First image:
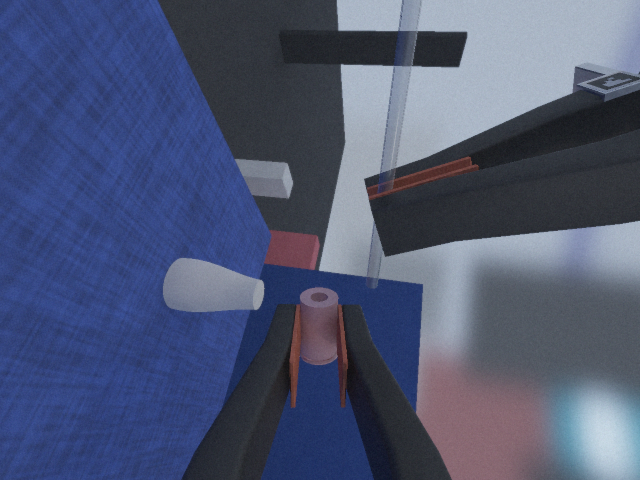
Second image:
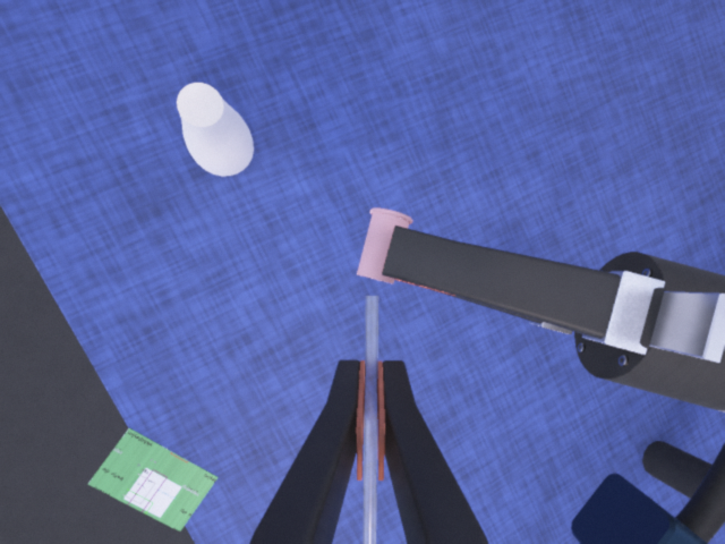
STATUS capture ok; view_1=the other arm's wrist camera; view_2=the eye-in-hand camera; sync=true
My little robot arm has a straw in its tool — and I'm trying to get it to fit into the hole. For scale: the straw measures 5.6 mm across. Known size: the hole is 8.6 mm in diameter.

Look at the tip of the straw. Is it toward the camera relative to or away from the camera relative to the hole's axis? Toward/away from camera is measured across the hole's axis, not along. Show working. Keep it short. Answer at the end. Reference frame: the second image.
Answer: The second image: leading end at (372, 295), hole at (375, 279)
The first image: leading end at (371, 284), hole at (319, 297)
Let g be the gap along the axis, d the offset away from the second image's camera, and s the offset to the right in the second image
s ≈ 0.5 mm
In the second image it looks 7.2 mm out along the axis: 1.0 g + 0.01 d = 7.2
In the first image it looks 25.1 mm across the axis (right is positive): -1.0 d + 0.01 s = 25.1
Solving: g = 7.5 mm, d = -25.1 mm
Answer: Toward
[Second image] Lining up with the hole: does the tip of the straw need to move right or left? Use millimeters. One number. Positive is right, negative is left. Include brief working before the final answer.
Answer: Leading end at (372, 295), hole at (375, 279)
Gap along the axis ≈ 7.3 mm
Pushed straight in, it lands at (376, 279)
Its miss has a component of 1.2 px right
Scale that way ≈ 2.17 px/mm
Offset = 1.2 / 2.17 = 0.6 mm
Answer: -0.6
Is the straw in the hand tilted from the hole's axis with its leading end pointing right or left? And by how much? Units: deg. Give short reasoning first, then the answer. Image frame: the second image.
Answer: Leading end at (372, 295)
50 mm back along its center line: (370, 412)
If it were straight, that would be at (342, 408)
The difference has a component of 28.2 px right
At about 2.34 px/mm, that's 28.2 / 2.34 = 12.1 mm
Its back end leans asin(12.1 / 50) = 14° that way, so its leading end points left
Answer: 14 deg left
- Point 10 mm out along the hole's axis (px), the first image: (319, 278)
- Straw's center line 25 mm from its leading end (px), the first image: (377, 242)
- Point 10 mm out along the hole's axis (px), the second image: (370, 298)
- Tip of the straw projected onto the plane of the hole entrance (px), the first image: (370, 297)
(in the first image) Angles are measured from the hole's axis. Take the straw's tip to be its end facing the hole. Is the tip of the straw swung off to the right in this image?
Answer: No.
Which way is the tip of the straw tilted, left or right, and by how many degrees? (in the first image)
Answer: Left, 2 degrees
